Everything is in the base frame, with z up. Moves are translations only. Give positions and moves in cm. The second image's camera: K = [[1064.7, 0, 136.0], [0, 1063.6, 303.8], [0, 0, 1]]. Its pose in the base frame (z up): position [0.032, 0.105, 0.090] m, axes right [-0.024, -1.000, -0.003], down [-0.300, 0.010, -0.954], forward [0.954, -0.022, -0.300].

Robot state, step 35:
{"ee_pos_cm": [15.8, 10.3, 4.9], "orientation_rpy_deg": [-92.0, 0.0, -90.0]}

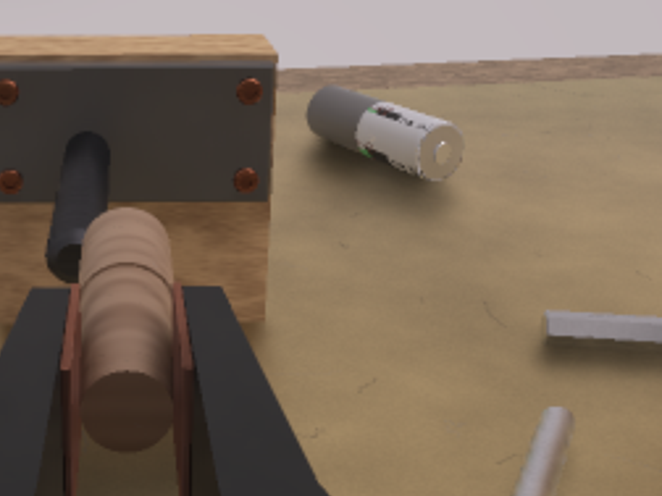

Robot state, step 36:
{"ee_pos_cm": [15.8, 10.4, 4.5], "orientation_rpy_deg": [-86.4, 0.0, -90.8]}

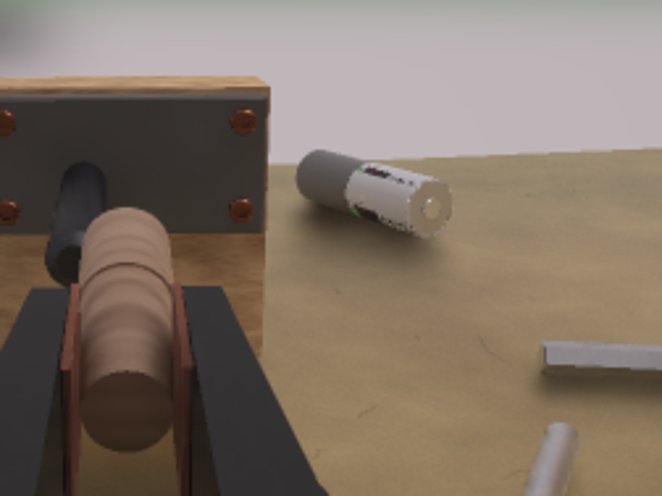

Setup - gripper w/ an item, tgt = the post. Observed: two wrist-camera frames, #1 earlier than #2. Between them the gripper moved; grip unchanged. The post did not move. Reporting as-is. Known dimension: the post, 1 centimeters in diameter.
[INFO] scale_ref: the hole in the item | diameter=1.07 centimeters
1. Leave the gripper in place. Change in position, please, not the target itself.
[0.0, 0.0, 0.0]
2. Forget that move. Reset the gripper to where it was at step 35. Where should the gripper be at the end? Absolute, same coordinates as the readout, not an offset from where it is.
[15.8, 10.3, 4.9]
